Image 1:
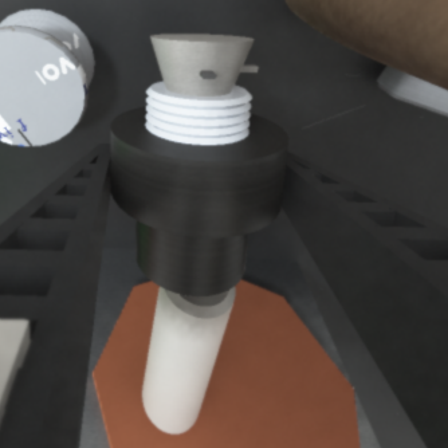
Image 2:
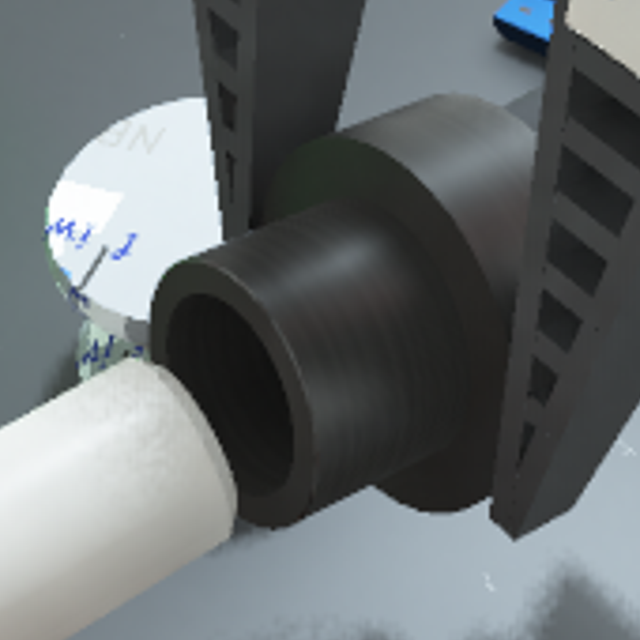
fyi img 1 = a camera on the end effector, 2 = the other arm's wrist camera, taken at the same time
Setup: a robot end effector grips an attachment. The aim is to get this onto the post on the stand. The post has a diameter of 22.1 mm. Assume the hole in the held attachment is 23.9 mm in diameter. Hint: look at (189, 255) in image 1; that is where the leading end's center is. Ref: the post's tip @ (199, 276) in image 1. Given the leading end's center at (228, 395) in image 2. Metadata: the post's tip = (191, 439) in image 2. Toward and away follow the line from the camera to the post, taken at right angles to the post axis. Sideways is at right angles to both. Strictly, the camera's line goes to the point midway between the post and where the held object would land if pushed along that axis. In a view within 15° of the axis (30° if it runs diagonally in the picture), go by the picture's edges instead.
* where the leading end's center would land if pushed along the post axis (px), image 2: (174, 426)
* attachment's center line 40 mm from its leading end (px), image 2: (492, 274)
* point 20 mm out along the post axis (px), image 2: (344, 349)
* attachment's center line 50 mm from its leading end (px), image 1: (198, 89)
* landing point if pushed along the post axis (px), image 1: (185, 270)
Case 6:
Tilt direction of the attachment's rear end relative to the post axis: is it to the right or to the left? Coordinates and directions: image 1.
left
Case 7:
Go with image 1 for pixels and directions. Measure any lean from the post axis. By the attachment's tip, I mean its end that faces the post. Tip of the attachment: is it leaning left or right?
Right.
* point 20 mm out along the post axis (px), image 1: (210, 228)
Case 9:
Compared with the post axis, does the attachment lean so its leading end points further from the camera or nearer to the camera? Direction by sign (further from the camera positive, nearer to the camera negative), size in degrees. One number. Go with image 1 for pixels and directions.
-12.0
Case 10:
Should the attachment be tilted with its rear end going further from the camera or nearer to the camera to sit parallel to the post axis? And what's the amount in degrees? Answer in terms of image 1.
nearer, 12.0°
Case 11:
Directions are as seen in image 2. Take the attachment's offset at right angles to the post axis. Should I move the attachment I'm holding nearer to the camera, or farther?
I should move it nearer.
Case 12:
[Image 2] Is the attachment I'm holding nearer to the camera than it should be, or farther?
It's farther than it should be.
